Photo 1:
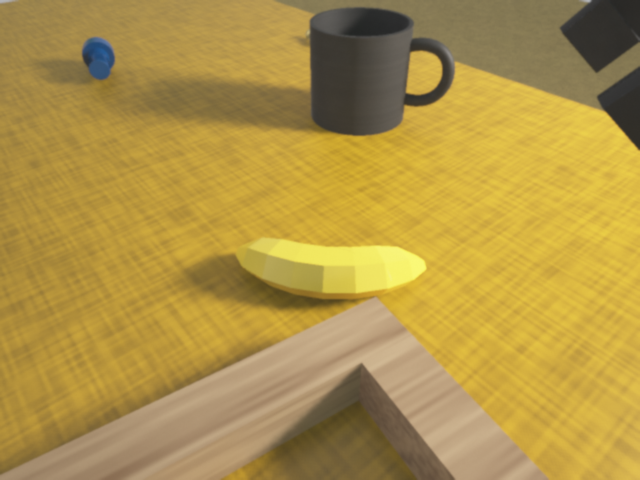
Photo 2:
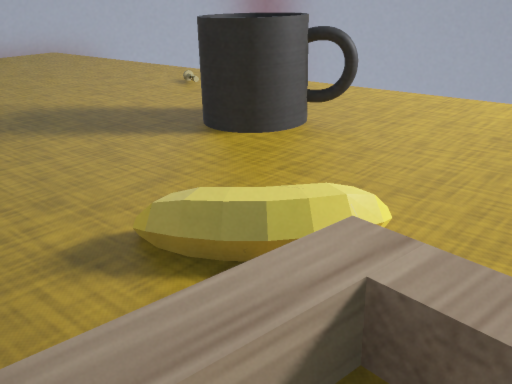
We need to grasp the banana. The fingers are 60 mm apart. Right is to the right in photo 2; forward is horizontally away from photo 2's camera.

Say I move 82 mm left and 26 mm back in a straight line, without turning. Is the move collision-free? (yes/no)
yes
